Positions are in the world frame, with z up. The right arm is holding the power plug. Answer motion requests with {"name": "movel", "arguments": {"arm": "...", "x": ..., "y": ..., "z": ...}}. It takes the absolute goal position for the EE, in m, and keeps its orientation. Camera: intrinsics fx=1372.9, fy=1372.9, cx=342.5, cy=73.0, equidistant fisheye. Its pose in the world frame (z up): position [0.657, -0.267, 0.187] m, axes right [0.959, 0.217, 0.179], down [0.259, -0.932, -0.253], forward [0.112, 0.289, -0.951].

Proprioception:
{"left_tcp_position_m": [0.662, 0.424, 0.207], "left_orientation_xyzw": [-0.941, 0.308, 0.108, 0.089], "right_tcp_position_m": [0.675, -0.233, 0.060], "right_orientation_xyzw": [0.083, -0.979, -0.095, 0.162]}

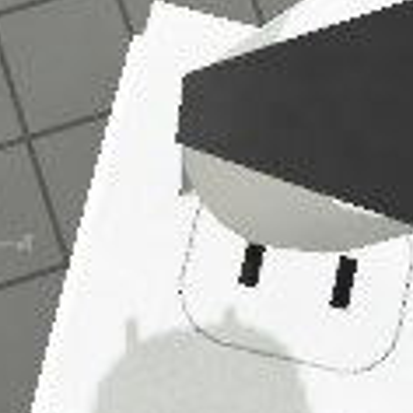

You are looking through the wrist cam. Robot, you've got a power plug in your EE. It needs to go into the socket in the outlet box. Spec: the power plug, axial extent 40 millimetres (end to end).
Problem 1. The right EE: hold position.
{"name": "movel", "arguments": {"arm": "right", "x": 0.675, "y": -0.233, "z": 0.060}}

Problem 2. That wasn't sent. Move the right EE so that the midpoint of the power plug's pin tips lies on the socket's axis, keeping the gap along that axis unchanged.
{"name": "movel", "arguments": {"arm": "right", "x": 0.688, "y": -0.235, "z": 0.060}}
